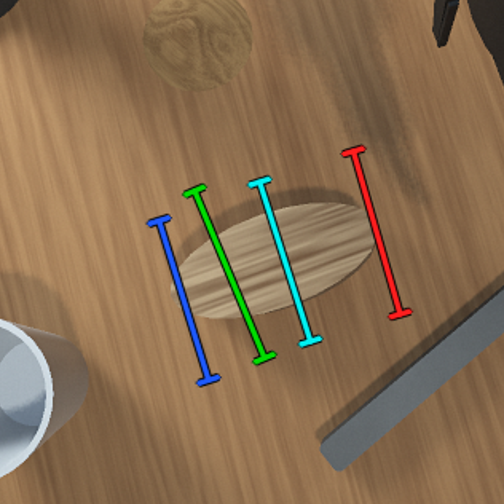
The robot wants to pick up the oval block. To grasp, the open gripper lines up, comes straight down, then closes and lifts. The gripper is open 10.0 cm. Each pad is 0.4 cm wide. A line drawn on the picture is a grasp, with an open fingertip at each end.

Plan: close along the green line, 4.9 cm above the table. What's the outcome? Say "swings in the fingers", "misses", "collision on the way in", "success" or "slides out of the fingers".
misses
